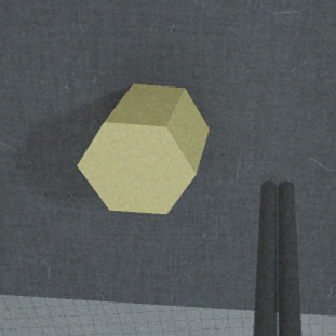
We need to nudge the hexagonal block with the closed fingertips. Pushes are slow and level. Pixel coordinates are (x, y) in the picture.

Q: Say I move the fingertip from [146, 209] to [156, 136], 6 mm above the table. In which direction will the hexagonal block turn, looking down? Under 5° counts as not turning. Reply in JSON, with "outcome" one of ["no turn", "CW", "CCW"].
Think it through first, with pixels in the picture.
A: In the picture, it goes mostly up.
The center of mass is at [149, 145]. Projected to the push's height, it's at [156, 130].
The push's line passes through the center of mass.
Pushing up, through the center of mass, slides it with almost no turn.
Answer: {"outcome": "no turn"}
